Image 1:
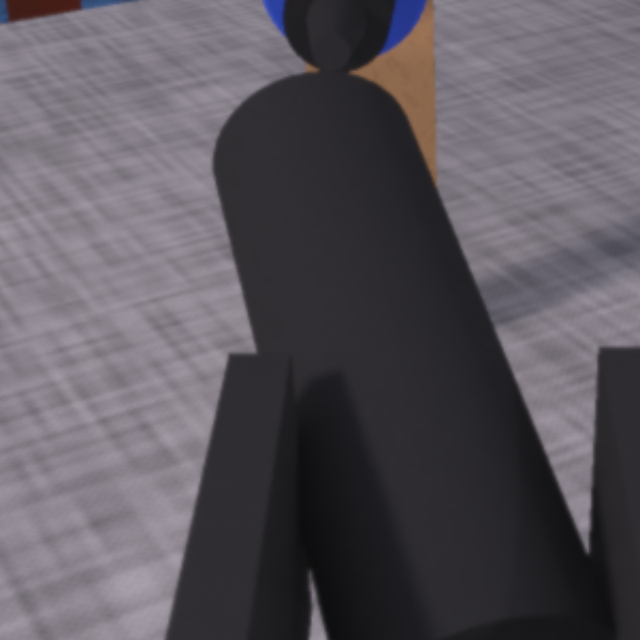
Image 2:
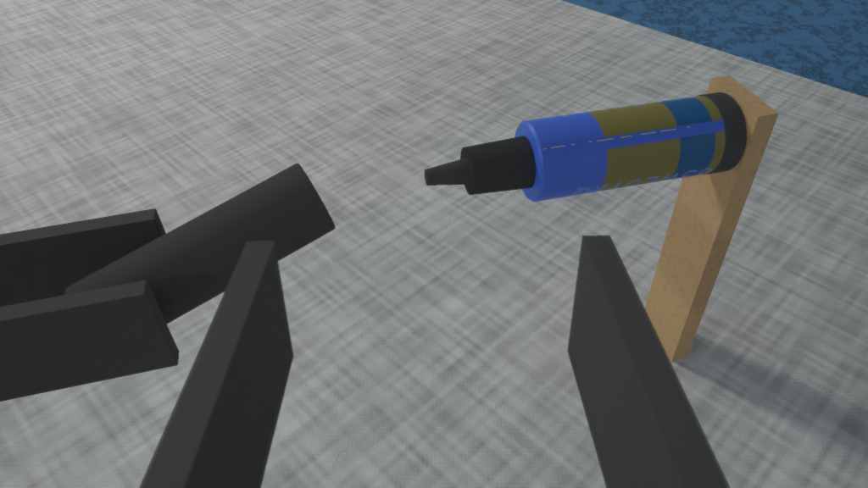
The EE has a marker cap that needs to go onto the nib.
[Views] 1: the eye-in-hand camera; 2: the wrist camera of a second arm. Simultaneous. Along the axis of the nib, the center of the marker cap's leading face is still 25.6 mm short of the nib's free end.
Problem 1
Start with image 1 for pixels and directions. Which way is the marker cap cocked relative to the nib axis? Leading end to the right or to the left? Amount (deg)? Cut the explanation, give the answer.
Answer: 17.0° left
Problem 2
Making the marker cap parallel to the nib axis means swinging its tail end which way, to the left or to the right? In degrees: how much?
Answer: 17.0° left
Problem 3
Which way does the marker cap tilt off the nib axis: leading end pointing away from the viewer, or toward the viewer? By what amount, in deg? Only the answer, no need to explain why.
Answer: 11.5° toward
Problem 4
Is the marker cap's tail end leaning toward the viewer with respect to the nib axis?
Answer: No
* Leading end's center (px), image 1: (313, 155)
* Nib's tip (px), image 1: (330, 52)
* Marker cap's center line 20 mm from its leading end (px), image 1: (364, 312)
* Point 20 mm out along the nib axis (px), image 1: (317, 126)
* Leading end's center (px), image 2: (316, 195)
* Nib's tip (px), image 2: (425, 177)
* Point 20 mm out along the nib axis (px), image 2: (341, 190)
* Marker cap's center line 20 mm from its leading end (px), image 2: (238, 239)
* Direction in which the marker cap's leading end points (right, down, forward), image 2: [0.85, -0.50, 0.17]
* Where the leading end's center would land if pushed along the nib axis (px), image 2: (425, 178)
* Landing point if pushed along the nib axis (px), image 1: (331, 56)
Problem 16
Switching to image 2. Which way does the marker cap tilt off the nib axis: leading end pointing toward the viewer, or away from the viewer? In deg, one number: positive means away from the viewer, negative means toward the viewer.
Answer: +3.1
